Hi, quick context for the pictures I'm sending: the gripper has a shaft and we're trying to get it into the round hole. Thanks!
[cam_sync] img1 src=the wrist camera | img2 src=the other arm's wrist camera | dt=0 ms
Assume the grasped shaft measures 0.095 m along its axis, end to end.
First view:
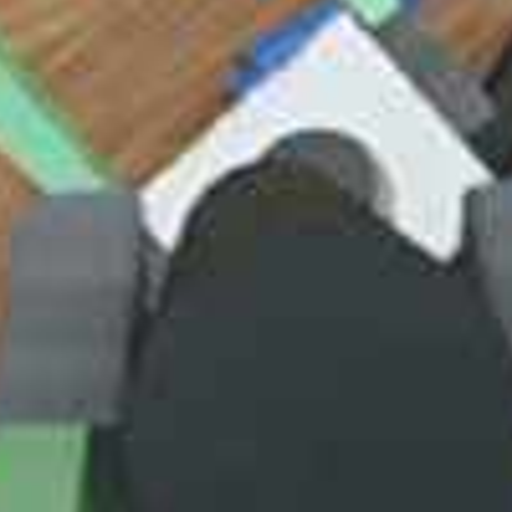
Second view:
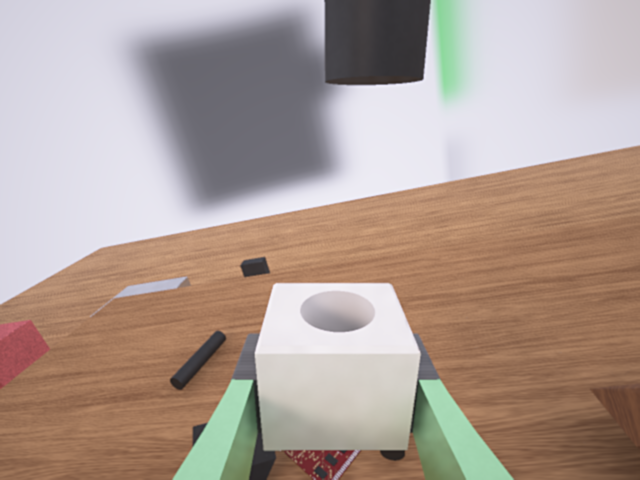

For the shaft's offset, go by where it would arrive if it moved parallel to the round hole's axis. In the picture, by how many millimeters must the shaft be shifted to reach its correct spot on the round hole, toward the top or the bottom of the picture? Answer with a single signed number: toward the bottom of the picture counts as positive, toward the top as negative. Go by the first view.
-1.0 mm
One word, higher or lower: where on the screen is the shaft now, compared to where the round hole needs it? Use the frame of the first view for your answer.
lower
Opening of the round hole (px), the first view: [318, 207]
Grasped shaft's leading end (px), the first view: [273, 259]
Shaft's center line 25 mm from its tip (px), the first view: [281, 285]
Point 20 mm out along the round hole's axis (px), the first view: [325, 218]
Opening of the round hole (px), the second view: [337, 309]
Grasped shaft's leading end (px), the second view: [373, 81]
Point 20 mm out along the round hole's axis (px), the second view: [338, 248]
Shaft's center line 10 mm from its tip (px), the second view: [375, 28]
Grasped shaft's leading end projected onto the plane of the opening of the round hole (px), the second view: [360, 317]
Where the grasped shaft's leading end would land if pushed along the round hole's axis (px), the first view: [263, 214]
